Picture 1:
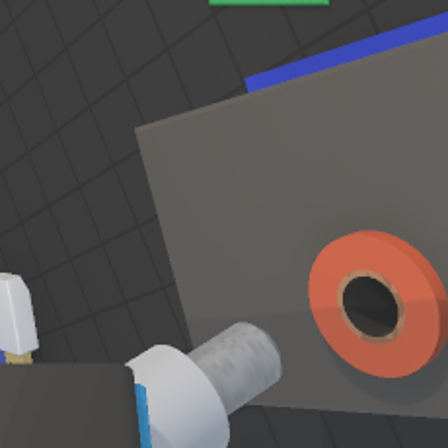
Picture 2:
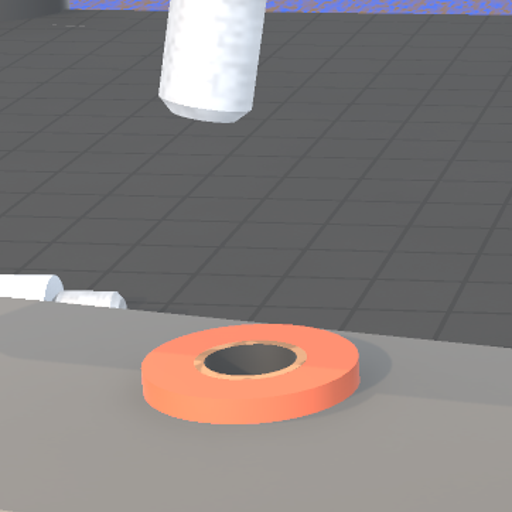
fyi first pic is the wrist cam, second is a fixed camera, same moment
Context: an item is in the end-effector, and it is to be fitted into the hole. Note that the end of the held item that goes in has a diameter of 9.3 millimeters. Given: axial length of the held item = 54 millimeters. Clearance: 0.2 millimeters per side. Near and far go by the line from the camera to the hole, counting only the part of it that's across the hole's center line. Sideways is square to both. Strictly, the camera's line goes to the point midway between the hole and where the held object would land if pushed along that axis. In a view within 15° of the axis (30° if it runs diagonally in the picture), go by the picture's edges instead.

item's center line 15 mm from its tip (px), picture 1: (180, 402)
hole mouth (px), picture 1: (370, 306)
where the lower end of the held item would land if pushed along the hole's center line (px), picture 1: (378, 291)
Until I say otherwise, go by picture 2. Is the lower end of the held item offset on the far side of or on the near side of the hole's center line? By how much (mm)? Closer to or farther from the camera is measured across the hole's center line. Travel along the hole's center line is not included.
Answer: 1.0 mm to the near side
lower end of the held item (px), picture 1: (262, 347)
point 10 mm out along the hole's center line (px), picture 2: (244, 269)
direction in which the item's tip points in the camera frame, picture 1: [0.81, -0.40, 0.43]
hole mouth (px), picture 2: (250, 359)
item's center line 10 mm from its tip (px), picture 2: (216, 16)
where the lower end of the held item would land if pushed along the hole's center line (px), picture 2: (222, 365)
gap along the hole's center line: 26.7 mm
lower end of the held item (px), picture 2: (203, 115)
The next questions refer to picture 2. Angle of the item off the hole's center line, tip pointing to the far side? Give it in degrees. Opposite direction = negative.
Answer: -4.6
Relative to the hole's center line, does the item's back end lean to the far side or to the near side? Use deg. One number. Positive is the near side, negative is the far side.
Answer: -4.6
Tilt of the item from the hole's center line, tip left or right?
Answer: left
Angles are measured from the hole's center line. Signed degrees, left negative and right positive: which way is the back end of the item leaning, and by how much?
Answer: +11.5°
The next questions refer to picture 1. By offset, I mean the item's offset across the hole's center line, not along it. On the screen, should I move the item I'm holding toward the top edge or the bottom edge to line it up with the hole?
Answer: bottom
